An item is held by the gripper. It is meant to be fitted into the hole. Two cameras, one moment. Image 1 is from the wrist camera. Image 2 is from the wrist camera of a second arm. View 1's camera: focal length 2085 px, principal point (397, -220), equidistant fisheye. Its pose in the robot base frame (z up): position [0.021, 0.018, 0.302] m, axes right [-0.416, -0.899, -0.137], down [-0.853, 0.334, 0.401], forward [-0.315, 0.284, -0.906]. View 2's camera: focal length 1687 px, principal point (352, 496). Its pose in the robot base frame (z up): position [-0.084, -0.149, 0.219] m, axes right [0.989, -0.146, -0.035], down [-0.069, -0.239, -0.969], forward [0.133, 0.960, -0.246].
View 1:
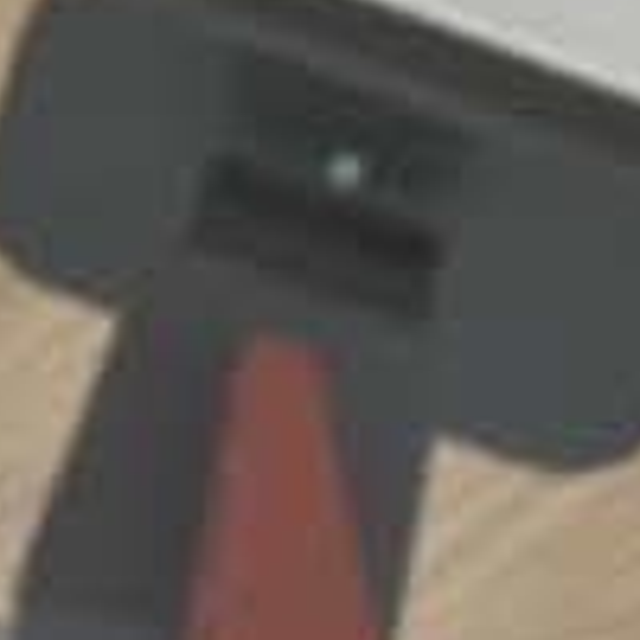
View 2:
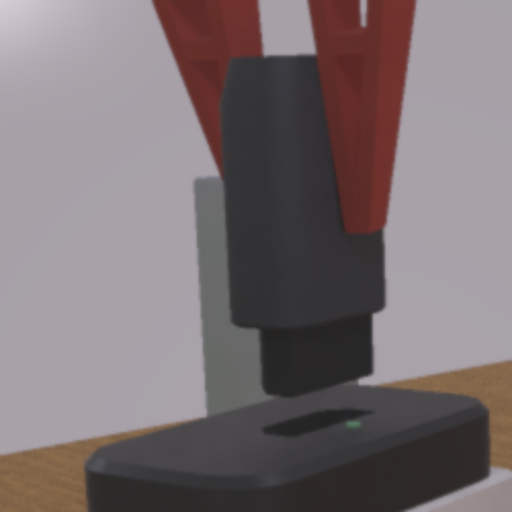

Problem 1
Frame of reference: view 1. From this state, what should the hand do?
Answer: It's lined up and straight, so push it straight in.
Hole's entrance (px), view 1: (317, 233)
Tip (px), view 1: (304, 272)
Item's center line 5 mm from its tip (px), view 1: (292, 312)
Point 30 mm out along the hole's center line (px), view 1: (242, 491)
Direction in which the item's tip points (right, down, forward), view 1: [0.14, -0.40, 0.91]
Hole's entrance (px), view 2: (313, 421)
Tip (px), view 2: (312, 384)
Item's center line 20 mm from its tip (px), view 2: (307, 239)
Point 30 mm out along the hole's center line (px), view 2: (304, 204)
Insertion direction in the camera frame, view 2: [0.03, 0.97, 0.25]
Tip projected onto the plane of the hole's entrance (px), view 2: (314, 421)
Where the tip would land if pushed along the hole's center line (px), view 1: (316, 232)
